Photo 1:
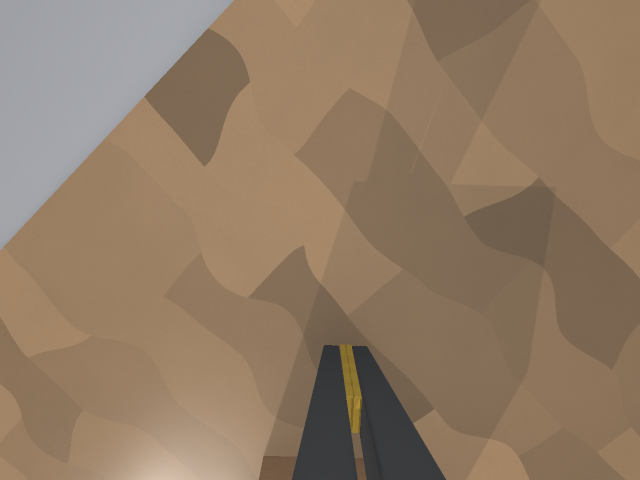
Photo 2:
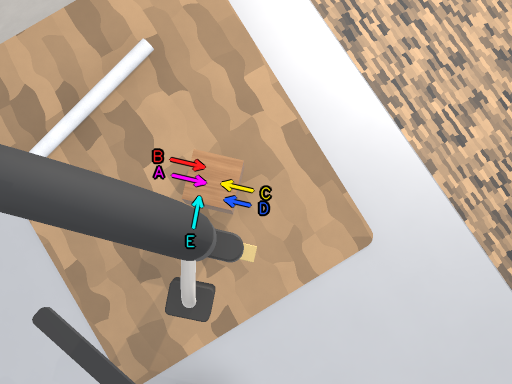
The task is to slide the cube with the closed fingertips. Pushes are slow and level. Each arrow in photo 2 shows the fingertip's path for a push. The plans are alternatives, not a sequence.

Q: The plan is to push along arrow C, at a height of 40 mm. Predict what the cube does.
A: It slides along with almost no turn.

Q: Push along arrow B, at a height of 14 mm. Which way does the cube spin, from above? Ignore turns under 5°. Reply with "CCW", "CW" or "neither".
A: CW

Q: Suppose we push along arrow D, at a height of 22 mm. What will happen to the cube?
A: It slides, and turns clockwise by about 15° (seen from above).
